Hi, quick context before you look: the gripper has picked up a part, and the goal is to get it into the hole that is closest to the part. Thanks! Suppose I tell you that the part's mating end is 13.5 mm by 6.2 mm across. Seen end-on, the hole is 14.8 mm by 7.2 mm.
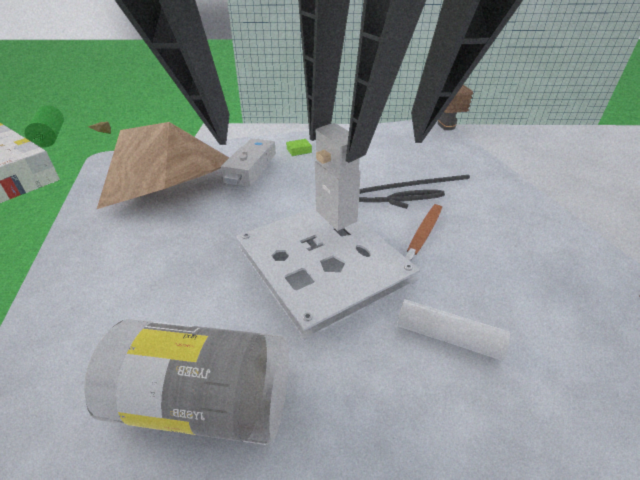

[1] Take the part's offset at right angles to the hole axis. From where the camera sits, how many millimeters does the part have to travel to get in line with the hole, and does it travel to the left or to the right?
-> 4.0 mm, to the right

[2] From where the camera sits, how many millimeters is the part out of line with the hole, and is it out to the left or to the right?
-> 4.0 mm, to the left

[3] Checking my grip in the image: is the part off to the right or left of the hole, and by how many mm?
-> Left, 4.0 mm

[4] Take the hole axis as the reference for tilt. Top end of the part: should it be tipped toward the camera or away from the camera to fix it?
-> away
